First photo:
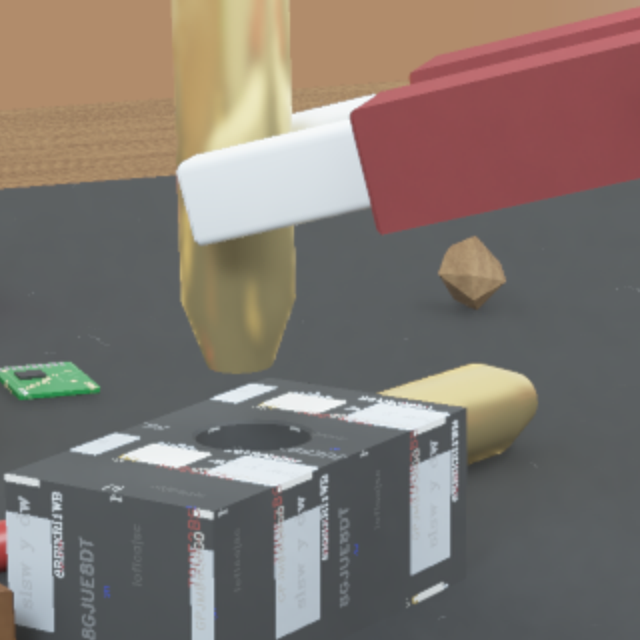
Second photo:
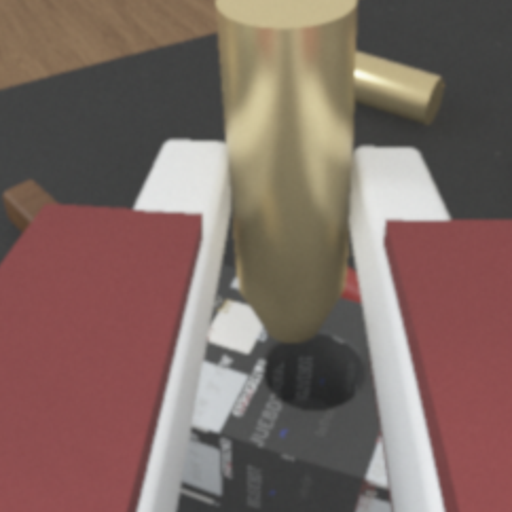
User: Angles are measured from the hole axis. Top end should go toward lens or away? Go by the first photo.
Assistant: away

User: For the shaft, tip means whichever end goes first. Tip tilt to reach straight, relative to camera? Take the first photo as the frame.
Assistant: 3° toward the camera.

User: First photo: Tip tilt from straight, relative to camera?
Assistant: 3° away from the camera.

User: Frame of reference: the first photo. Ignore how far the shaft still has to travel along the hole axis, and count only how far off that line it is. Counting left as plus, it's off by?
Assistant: 3 mm

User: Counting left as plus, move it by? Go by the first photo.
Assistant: -3 mm

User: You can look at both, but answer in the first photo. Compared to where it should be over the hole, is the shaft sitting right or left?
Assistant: left

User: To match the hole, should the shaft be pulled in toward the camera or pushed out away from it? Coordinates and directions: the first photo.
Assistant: Pushed out
